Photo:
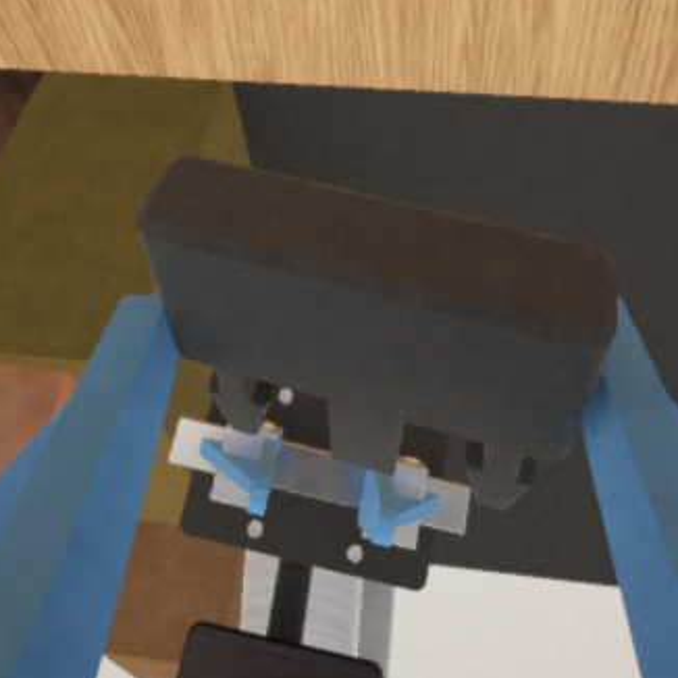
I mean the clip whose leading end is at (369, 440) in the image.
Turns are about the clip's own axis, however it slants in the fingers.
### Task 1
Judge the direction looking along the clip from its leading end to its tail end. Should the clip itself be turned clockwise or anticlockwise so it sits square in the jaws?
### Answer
clockwise
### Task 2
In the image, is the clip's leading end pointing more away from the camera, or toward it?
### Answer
away
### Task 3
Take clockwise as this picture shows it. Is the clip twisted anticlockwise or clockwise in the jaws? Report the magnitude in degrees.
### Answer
clockwise, 15°
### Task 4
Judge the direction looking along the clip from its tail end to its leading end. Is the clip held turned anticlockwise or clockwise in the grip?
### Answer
clockwise
